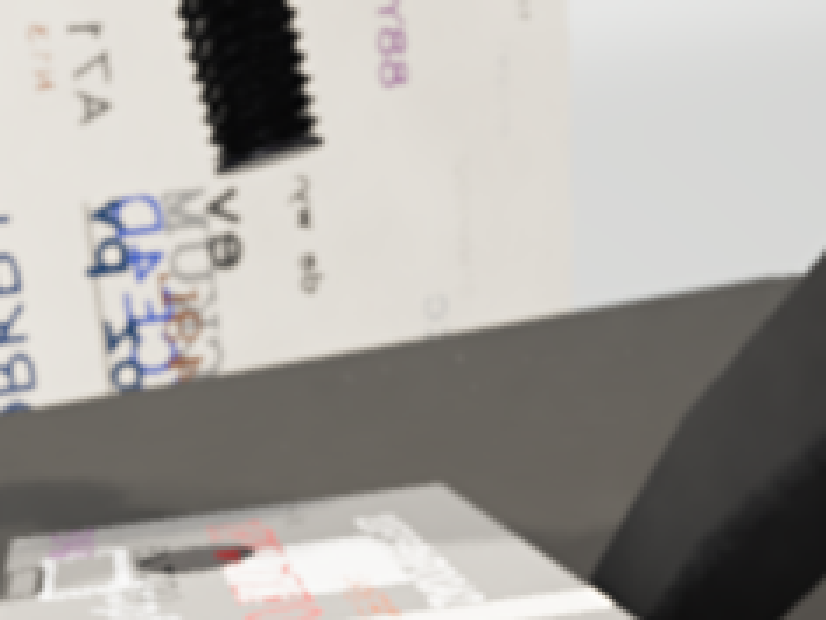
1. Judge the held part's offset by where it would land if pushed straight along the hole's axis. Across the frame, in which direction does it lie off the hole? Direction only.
right

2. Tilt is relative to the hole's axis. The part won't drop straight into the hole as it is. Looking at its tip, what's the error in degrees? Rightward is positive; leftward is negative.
+8.3°

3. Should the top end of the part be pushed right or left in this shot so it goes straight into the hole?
Right.

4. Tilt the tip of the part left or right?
Left

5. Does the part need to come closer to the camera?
Yes.

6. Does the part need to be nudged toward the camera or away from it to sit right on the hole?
Toward it

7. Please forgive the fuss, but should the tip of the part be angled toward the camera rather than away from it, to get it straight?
No

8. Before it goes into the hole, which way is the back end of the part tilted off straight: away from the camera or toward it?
The back end is tilted 3.2° away from the camera.
